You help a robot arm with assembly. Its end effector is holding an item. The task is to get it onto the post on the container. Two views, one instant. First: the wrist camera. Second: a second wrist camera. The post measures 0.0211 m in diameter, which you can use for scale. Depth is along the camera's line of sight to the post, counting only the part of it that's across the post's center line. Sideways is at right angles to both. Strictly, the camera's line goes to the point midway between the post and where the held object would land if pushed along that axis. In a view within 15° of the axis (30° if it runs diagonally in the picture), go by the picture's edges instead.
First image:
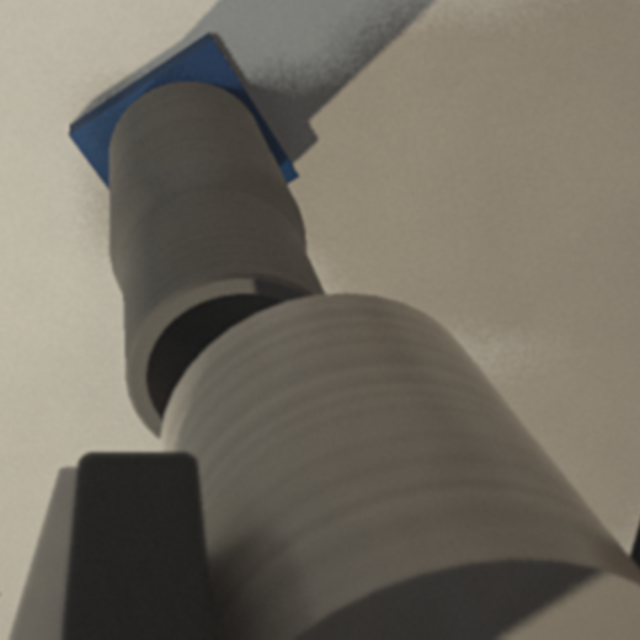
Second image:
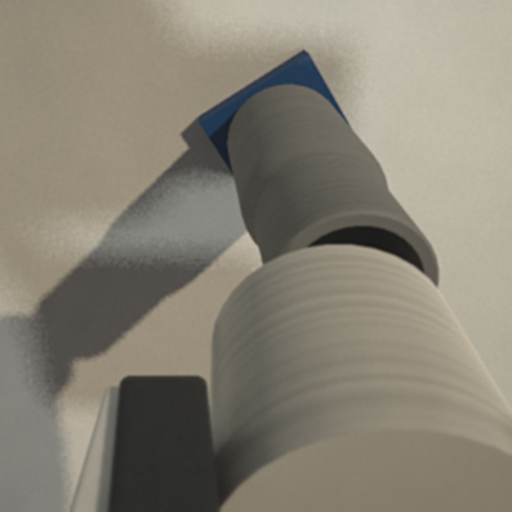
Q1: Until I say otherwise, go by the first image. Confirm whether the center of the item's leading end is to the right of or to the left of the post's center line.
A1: Right
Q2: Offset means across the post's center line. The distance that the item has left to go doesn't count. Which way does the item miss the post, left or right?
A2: right
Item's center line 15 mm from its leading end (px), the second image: [356, 450]
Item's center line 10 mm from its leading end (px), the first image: [360, 522]
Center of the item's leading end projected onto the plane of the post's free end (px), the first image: [294, 360]
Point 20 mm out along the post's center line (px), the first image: [275, 530]
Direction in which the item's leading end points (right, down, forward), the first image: [-0.09, -0.40, 0.91]
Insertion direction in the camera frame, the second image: [0.03, -0.40, 0.92]
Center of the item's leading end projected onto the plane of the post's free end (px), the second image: [311, 297]
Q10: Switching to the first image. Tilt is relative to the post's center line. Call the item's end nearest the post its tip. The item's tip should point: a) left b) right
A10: b
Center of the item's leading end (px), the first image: [321, 434]
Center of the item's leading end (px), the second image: [330, 349]
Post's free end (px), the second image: [354, 287]
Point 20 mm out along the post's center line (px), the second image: [405, 393]
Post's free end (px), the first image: [238, 374]
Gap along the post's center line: 11.0 mm
